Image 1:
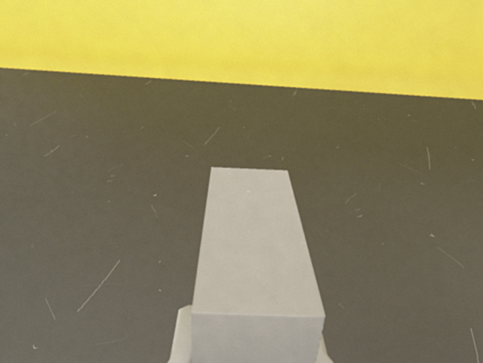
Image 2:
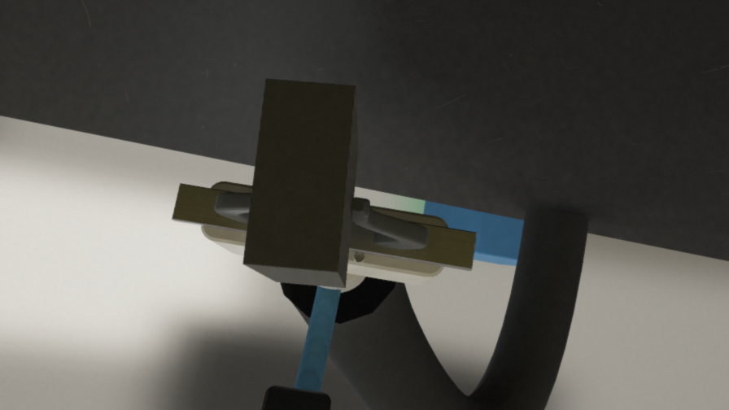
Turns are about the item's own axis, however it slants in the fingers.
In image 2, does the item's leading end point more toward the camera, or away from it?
Toward

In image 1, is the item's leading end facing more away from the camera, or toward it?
Away

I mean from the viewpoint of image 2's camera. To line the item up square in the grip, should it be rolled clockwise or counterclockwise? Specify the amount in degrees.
Clockwise, 5°

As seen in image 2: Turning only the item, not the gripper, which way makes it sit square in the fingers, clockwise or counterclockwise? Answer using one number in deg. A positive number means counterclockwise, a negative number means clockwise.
-5
